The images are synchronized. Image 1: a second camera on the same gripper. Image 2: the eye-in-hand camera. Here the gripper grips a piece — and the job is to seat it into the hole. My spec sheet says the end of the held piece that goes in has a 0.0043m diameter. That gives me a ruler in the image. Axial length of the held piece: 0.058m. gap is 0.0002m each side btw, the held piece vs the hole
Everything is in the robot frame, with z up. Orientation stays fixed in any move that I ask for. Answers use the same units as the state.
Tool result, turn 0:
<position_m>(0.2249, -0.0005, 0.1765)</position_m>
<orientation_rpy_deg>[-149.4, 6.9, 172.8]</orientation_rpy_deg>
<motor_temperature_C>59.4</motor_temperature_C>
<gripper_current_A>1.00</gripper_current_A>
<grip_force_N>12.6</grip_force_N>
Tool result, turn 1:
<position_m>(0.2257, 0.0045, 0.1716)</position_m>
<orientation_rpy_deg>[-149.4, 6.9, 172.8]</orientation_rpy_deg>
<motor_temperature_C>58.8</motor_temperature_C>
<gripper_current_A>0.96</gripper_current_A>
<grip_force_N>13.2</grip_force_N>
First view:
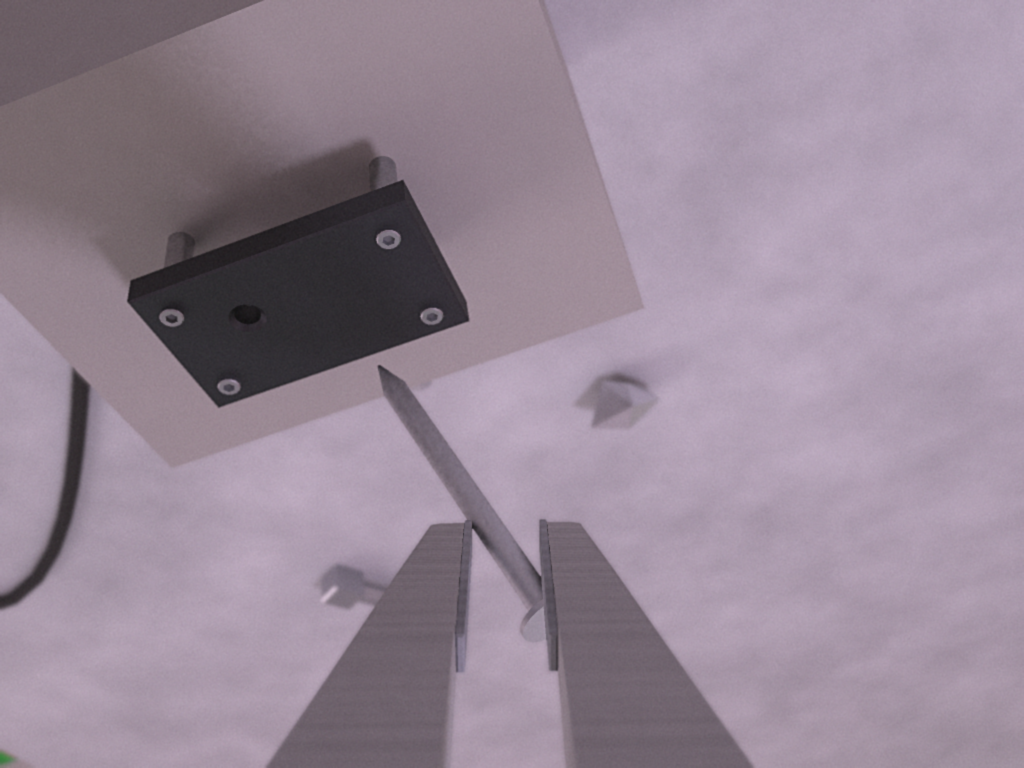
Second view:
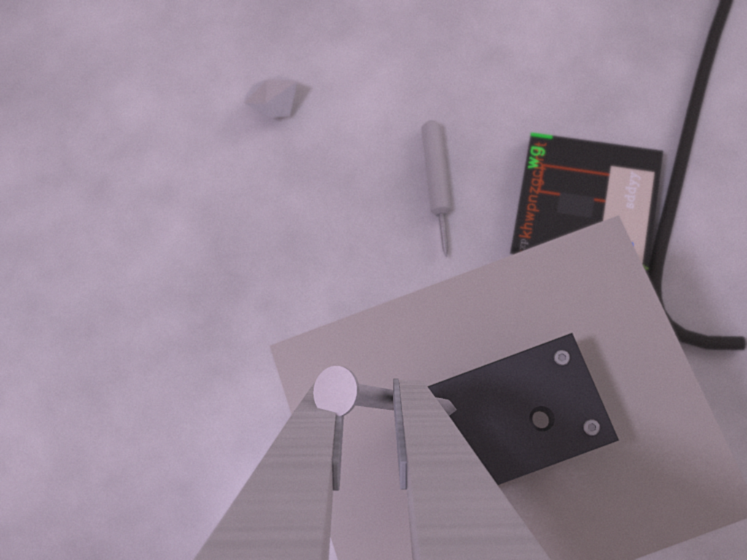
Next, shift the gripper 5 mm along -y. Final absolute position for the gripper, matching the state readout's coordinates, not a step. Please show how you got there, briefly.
Now at (0.2257, 0.0045, 0.1716)
Move by (0.0000, -0.0050, 0.0000)
x: 0.2257 + 0.0000 = 0.2257
y: 0.0045 - 0.0050 = -0.0005
z: 0.1716 + 0.0000 = 0.1716
Answer: (0.2257, -0.0005, 0.1716)
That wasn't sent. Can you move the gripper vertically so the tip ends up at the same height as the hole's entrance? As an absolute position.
(0.2257, 0.0045, 0.1582)
